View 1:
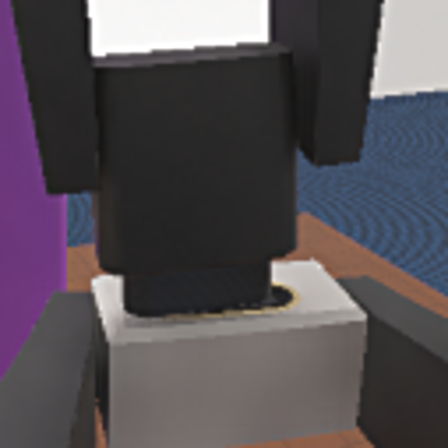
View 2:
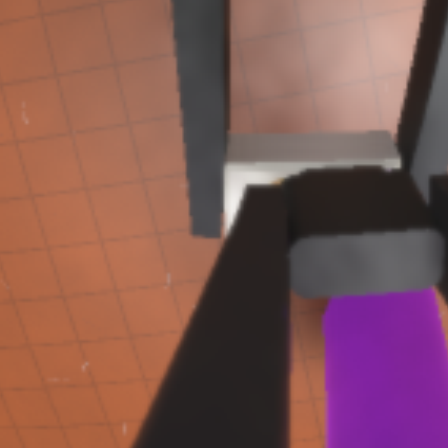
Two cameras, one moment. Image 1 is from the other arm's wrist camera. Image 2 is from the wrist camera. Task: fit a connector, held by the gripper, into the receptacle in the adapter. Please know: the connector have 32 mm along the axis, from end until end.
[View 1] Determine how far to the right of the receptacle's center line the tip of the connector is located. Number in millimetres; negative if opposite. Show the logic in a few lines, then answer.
Tip at (197, 300), receptacle at (222, 299)
Gap along the axis ≈ 2.3 mm
Pushed straight in, it lands at (197, 316)
Its miss has a component of 24.6 px left
Scale that way ≈ 7.49 px/mm
Offset = 24.6 / 7.49 = 3.3 mm
So: -3.3

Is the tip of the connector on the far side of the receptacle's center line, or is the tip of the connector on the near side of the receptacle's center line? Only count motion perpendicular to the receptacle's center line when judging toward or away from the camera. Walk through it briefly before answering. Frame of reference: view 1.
View 1: tip at (197, 300), receptacle at (222, 299)
View 2: tip at (341, 184), receptacle at (318, 200)
Let g be the gap along the axis, d the offset away from view 1's camera, and s the offset to the right in view 1
s ≈ -3.3 mm
In view 1 it looks -0.2 mm out along the axis: 0.91 g + 0.42 d + 0.01 s = -0.2
In view 2 it looks -2.6 mm out along the axis: 0.41 g + 0.86 d - 0.31 s = -2.6
Solving: g = 2.3 mm, d = -5.3 mm
So: near side

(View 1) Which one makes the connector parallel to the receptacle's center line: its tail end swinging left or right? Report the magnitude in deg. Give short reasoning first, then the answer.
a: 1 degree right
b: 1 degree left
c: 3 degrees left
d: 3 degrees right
Tip at (197, 300)
30 mm back along its center line: (188, 72)
If it were straight, that would be at (202, 71)
The difference has a component of 13.7 px left
At about 8.29 px/mm, that's 13.7 / 8.29 = 1.7 mm
Its tail end leans asin(1.7 / 30) = 3° that way, so its tip points right
So: d

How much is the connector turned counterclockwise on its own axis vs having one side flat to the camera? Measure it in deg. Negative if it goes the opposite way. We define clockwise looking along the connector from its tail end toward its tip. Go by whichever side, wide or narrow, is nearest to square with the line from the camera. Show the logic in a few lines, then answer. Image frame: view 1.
Across its tip, its midline runs from (123, 309) to (268, 290)
Square to the camera, that would run from (123, 302) to (272, 296)
So it's rolled about 12° counterclockwise
So: 12
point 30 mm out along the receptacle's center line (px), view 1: (228, 82)
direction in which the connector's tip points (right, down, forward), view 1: [0.07, 0.98, 0.17]
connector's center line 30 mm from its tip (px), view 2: (365, 258)
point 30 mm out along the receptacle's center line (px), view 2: (326, 274)
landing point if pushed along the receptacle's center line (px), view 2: (341, 180)

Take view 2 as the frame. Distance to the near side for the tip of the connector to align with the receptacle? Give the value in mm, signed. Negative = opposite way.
-3.7

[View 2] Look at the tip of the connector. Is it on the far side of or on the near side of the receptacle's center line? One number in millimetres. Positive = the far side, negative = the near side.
-3.7
